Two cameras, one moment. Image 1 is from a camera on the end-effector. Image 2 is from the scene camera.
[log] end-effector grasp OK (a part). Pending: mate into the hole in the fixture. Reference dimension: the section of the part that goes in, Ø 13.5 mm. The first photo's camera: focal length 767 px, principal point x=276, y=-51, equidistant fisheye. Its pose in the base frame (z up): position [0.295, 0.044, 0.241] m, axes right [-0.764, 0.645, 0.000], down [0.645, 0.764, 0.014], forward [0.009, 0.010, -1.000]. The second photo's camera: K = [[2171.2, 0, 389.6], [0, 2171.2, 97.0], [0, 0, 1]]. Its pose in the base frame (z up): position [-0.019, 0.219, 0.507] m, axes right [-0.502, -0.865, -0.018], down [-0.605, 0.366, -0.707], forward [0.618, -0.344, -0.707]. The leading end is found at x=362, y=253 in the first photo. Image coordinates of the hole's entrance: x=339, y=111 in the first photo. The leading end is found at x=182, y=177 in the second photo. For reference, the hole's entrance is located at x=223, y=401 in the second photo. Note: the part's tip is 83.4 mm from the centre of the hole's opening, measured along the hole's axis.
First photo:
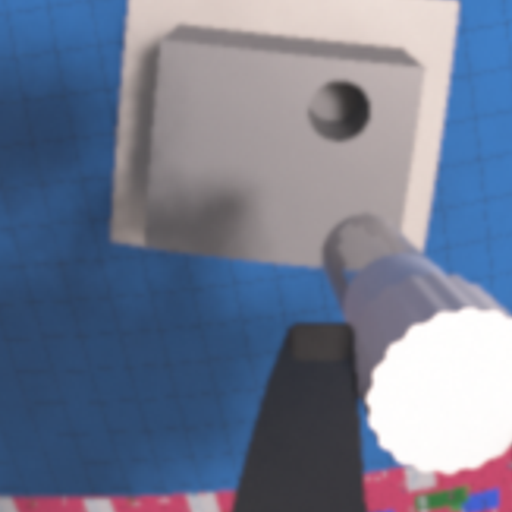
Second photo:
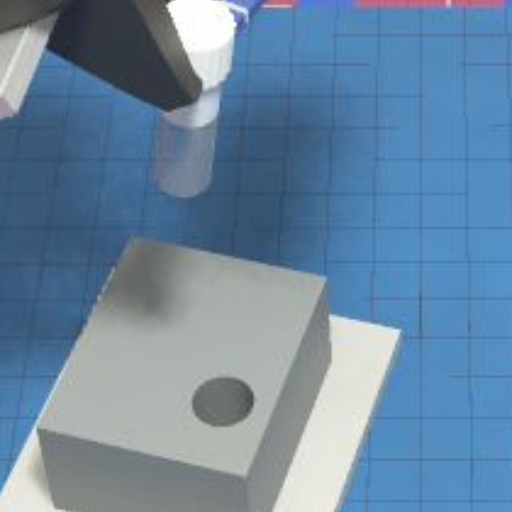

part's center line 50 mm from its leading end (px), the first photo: x=445, y=373
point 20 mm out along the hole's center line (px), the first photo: x=346, y=129
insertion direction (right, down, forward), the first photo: [0.00, -0.01, 1.00]
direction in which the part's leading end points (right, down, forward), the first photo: [-0.05, 0.15, 0.99]
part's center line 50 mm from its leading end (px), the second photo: x=195, y=39
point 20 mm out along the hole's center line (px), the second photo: x=217, y=354
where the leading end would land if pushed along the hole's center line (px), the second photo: x=209, y=390
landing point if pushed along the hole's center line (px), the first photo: x=328, y=127

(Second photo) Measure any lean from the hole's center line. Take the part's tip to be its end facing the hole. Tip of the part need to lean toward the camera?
Yes

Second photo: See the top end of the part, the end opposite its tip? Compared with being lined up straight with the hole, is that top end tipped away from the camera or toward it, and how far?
Toward the camera, 6 degrees.

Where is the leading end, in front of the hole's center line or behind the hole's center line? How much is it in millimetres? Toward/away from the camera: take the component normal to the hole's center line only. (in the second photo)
behind, 4.2 mm

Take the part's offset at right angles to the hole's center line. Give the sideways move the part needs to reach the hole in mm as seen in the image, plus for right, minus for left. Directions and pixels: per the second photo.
+3.2 mm

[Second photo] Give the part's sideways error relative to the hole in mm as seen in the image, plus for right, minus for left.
-3.2 mm

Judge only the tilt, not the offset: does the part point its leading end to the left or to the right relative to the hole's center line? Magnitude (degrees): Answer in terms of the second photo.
left, 8°
